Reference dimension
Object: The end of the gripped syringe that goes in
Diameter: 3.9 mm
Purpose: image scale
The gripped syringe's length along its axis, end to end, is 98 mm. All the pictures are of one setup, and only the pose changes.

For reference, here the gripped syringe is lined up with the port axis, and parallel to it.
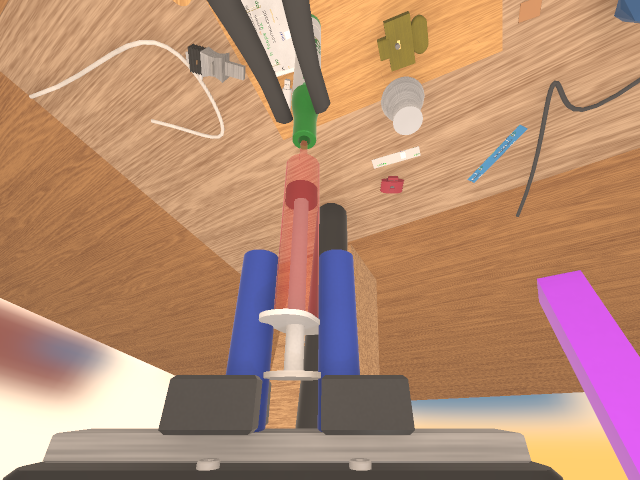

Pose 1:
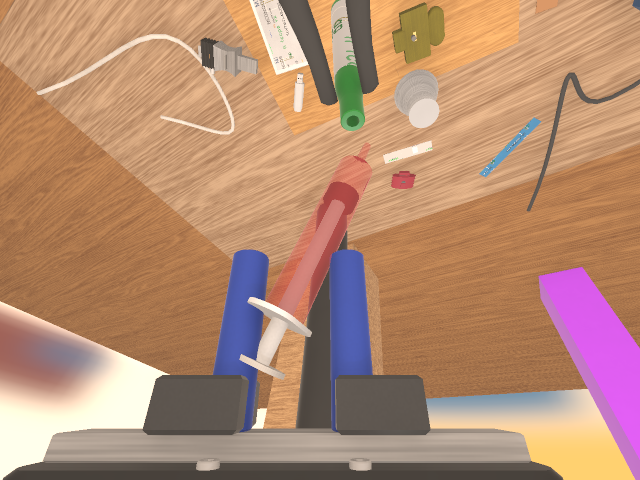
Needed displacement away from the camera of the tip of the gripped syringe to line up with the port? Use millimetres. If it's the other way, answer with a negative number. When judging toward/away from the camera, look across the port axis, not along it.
-4.7

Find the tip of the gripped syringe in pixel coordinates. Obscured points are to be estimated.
[367, 145]

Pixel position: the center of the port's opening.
[352, 121]

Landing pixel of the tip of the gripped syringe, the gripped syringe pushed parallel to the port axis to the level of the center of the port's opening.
[365, 127]

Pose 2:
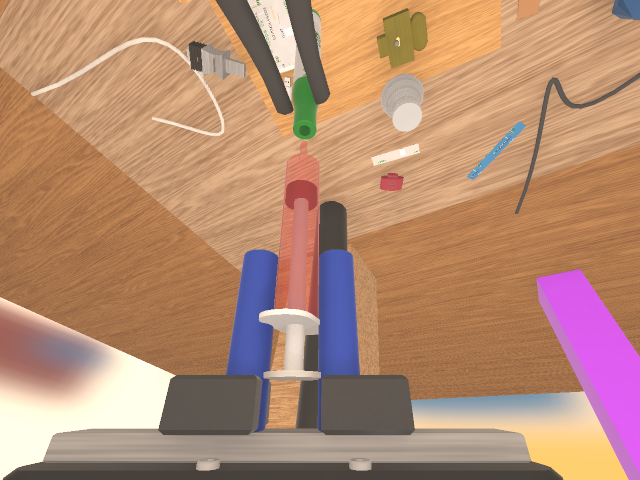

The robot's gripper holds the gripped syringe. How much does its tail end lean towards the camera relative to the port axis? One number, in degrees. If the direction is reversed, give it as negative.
0

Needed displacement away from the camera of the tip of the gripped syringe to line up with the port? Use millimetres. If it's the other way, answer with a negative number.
-0.4

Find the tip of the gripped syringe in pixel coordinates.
[304, 143]

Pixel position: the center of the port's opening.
[304, 130]

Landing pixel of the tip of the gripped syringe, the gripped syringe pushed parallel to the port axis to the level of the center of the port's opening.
[304, 131]

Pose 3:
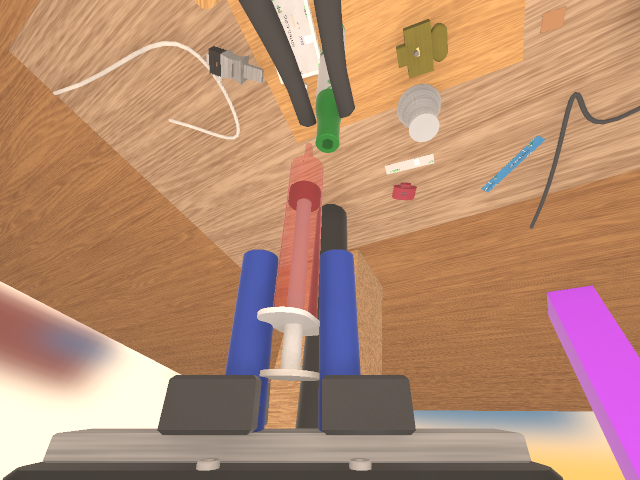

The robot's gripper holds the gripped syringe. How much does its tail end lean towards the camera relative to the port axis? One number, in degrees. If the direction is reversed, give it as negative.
+1

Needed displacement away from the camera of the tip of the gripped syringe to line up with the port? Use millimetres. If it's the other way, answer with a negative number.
-1.1

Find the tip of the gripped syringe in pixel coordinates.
[309, 145]

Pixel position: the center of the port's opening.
[327, 144]

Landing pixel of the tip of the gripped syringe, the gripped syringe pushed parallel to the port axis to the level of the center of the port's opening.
[309, 144]

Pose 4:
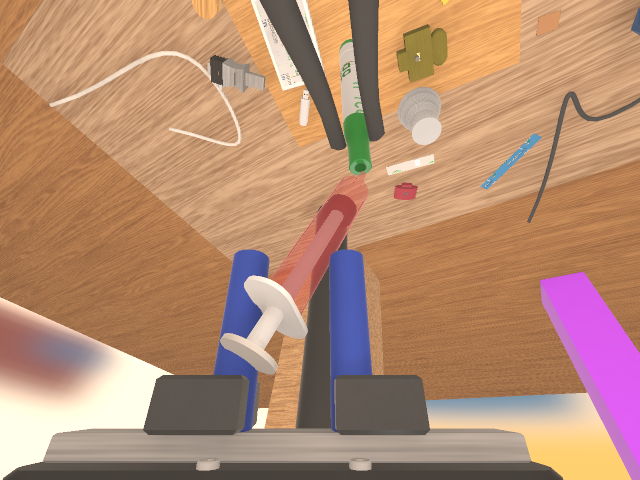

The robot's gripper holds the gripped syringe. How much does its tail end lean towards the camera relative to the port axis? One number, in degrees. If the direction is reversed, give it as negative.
+18

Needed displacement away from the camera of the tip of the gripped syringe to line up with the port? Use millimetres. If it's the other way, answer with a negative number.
-2.0

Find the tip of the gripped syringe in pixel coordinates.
[363, 173]

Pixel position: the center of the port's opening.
[360, 167]

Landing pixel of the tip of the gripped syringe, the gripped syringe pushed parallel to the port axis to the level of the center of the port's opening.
[363, 170]

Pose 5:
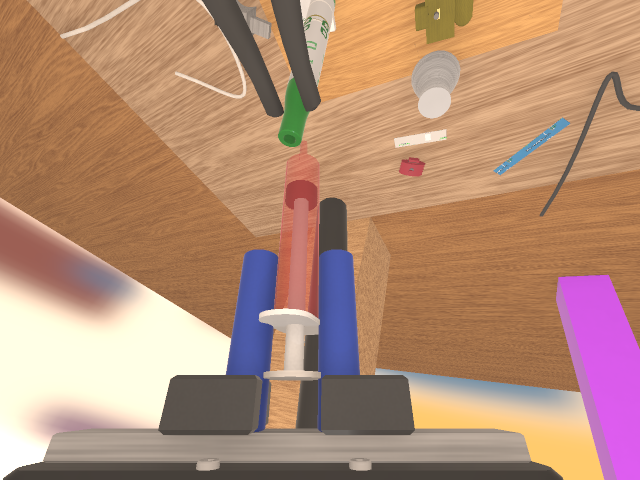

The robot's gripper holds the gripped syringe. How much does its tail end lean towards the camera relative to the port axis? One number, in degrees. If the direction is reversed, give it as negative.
+9

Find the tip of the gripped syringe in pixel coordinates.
[304, 143]

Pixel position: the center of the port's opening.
[289, 139]

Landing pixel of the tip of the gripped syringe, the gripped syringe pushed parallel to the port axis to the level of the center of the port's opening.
[304, 141]
